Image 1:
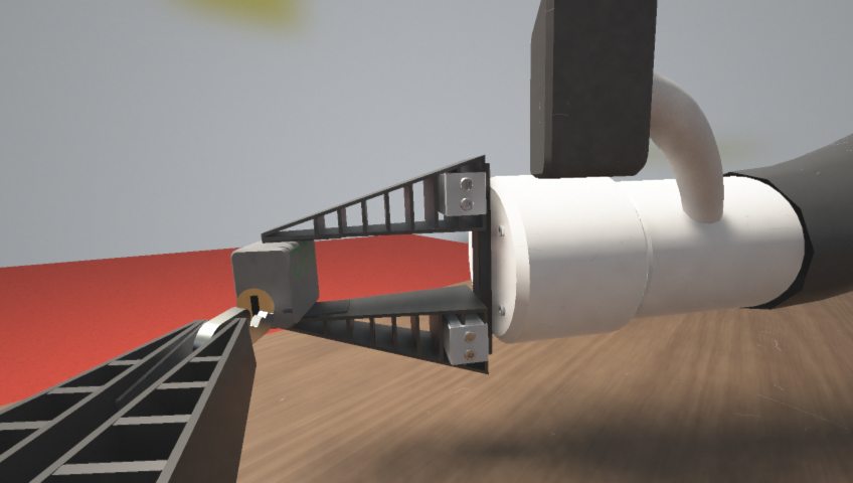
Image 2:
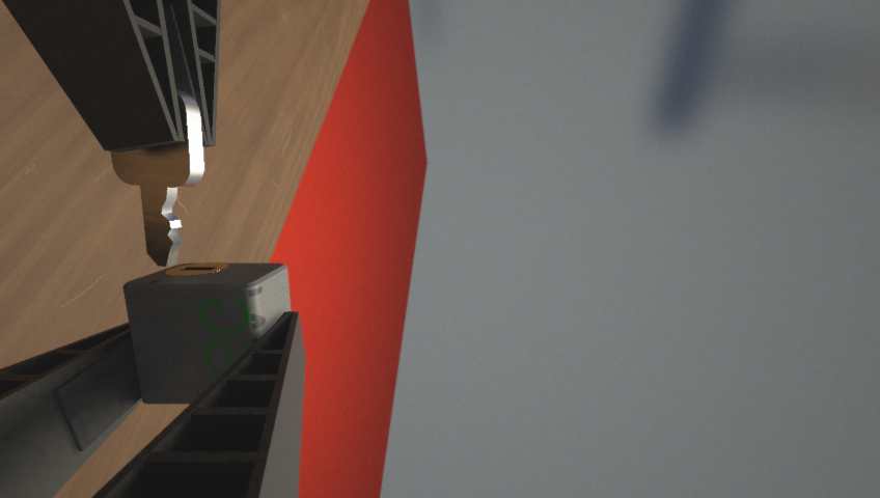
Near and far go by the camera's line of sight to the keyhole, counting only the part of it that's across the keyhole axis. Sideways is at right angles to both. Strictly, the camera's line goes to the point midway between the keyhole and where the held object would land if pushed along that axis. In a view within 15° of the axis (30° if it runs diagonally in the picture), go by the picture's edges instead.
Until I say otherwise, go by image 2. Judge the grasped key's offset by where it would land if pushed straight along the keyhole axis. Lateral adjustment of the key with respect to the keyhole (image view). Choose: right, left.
Right
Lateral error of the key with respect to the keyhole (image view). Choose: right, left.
Left
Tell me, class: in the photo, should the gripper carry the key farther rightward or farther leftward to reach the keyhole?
It should carry it farther rightward.
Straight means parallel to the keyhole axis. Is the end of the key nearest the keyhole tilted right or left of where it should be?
left
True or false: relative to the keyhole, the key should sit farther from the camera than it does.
True
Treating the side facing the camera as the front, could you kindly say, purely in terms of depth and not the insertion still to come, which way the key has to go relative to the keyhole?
Toward the back
